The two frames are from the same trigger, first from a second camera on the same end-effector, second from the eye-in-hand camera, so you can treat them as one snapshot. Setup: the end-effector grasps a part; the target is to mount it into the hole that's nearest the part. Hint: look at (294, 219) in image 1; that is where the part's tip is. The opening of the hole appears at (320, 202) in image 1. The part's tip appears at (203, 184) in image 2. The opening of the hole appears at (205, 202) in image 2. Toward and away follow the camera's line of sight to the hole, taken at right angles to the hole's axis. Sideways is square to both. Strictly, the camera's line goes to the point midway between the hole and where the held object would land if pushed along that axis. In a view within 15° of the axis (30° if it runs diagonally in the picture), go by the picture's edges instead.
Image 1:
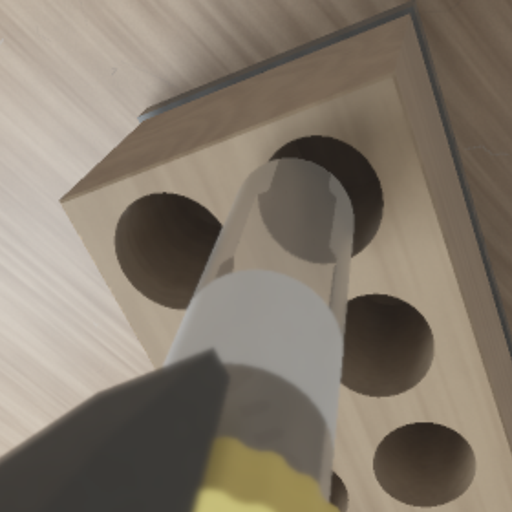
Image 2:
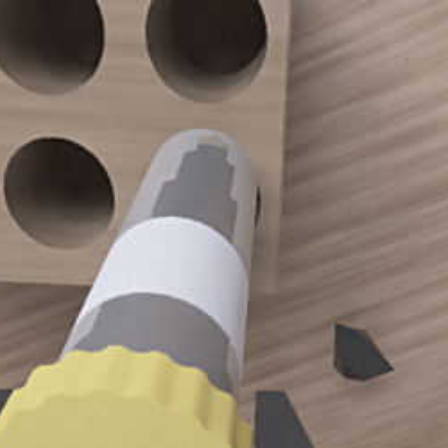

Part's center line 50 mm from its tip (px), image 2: (184, 257)
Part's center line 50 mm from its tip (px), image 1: (271, 309)
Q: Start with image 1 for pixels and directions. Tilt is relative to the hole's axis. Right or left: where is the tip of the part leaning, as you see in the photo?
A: left
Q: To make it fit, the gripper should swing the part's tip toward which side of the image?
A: Right
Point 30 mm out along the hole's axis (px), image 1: (302, 250)
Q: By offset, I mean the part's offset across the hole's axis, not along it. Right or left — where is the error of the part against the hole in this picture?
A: Left
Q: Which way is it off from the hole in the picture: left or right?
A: Left
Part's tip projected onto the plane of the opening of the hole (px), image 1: (297, 211)
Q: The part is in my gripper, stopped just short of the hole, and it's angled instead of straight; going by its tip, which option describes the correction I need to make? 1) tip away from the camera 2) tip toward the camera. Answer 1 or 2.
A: 2
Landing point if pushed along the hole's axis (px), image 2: (205, 179)
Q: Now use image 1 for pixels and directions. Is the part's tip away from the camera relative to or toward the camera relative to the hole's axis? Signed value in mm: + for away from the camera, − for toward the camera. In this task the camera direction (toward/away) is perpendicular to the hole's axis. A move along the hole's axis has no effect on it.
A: +4.4
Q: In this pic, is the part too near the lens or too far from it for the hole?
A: Too far
